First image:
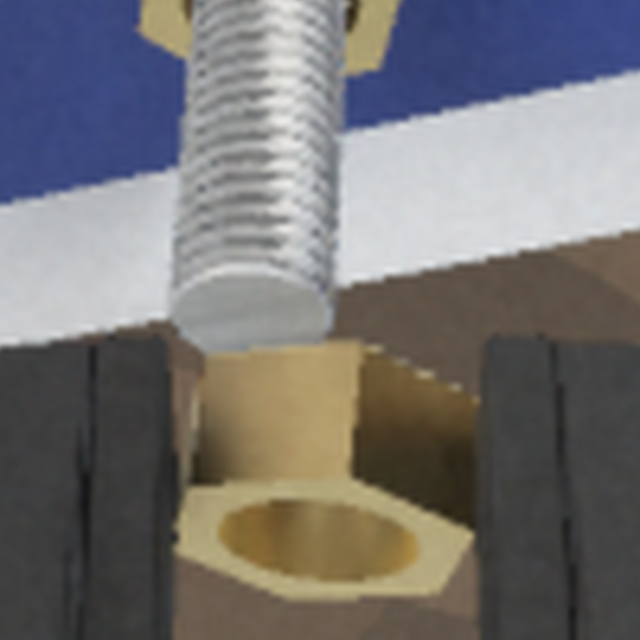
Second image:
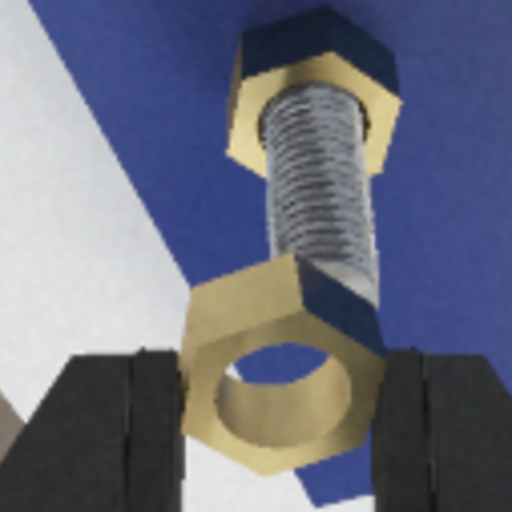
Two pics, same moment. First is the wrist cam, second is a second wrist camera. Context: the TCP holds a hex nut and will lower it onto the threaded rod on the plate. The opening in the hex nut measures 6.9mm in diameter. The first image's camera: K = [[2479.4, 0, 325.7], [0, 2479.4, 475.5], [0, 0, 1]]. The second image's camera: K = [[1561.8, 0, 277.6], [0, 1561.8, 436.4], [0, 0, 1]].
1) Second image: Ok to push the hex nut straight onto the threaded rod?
No. Swing the hex nut's back end 4 degrees left and 7 degrees farther from the camera, pivoting on its leading end. Shift the hex nut 2.9 mm right and 0.9 mm farther from the camera. Then push it straight on.
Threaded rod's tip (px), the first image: (251, 318)
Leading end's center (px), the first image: (332, 407)
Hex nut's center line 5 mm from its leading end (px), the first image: (318, 539)
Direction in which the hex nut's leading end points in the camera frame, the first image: [0.10, -0.90, 0.42]
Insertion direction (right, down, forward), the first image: [0.03, -0.84, 0.54]
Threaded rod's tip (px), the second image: (326, 302)
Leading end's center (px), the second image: (273, 335)
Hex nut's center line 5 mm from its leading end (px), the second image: (283, 396)
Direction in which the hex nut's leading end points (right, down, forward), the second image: [-0.10, -0.66, 0.74]
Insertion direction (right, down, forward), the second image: [-0.03, -0.76, 0.65]
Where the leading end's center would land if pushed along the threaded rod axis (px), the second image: (271, 293)
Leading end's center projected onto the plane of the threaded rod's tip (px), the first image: (335, 333)
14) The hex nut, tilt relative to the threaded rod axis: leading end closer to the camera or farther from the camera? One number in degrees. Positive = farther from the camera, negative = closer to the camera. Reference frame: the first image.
-8
